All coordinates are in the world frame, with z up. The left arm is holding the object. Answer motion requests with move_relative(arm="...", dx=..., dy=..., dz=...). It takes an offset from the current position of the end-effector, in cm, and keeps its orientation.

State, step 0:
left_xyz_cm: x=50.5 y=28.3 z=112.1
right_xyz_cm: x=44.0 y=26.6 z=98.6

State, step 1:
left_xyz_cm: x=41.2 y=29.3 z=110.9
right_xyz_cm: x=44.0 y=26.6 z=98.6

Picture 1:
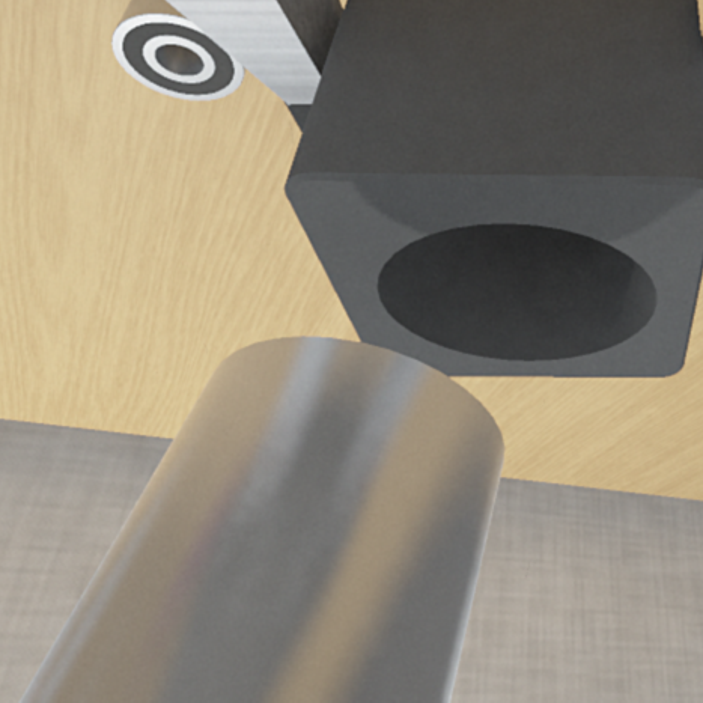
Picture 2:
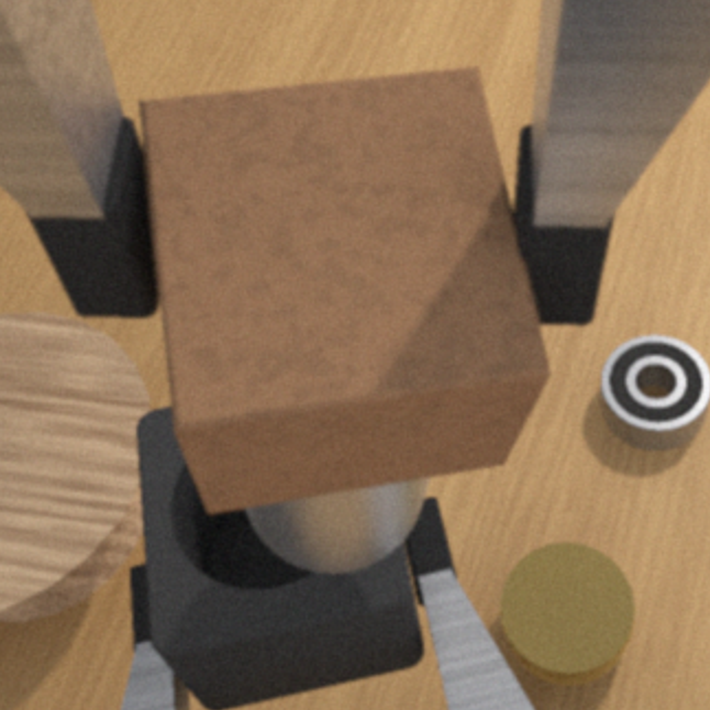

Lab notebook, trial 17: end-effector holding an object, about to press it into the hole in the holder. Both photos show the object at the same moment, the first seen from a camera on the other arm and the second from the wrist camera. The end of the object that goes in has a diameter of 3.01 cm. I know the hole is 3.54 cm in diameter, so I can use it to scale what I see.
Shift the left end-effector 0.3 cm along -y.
move_relative(arm="left", dx=0.0, dy=-0.3, dz=0.0)

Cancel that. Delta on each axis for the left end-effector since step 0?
x=-9.3 y=1.0 z=-1.2

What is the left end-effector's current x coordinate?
41.2 cm
